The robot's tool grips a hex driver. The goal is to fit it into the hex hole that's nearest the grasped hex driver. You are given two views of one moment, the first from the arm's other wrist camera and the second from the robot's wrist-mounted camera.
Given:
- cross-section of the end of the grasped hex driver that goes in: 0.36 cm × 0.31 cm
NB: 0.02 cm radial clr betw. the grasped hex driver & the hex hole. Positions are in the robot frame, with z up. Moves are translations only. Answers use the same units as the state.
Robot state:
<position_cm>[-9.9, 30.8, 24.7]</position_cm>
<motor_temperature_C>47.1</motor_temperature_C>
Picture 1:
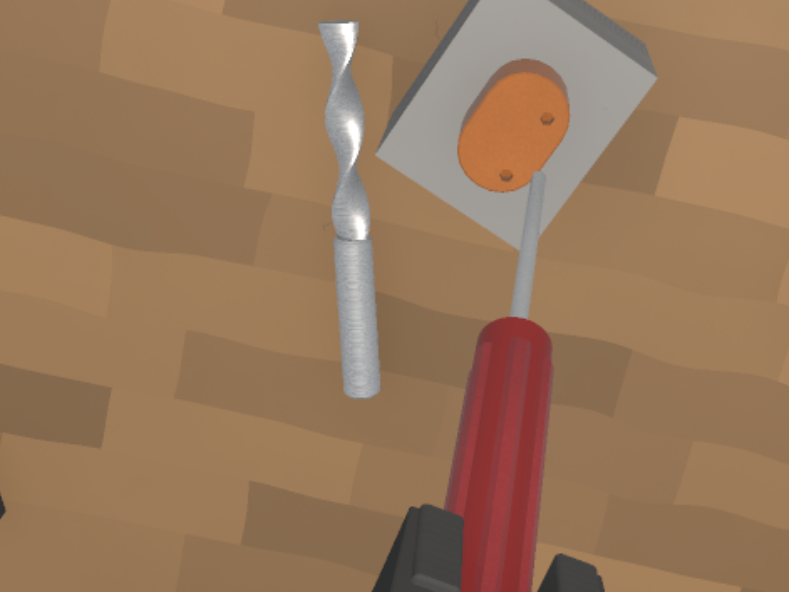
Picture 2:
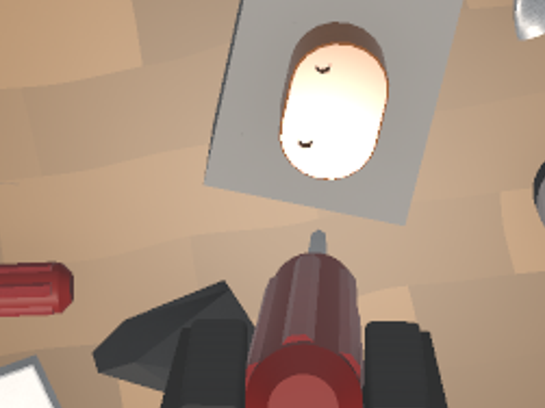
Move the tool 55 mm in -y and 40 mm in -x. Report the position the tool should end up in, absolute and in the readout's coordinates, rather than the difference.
[-13.9, 25.3, 24.7]
